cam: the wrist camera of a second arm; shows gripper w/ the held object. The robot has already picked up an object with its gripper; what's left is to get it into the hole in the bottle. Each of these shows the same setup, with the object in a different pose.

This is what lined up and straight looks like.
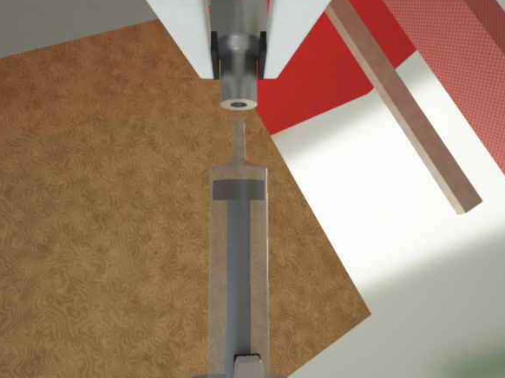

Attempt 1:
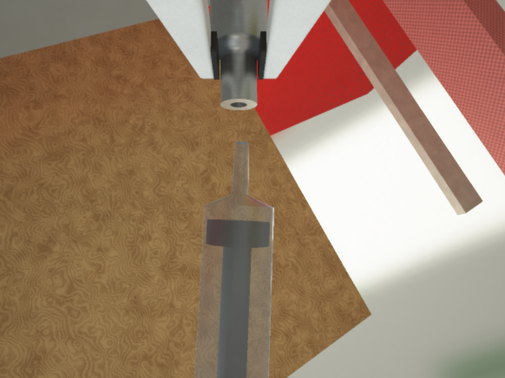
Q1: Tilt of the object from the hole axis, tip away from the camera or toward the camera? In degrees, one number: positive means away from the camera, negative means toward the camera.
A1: 1

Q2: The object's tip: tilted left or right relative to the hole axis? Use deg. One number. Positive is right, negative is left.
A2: 3

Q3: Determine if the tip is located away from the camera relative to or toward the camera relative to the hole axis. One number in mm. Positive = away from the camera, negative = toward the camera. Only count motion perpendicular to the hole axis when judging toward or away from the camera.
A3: -18.0

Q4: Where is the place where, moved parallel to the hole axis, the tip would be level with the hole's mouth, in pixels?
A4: (241, 85)

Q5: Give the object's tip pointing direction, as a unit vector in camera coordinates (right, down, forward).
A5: [0.04, -0.99, 0.12]

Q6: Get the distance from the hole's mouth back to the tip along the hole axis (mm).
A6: 16.3
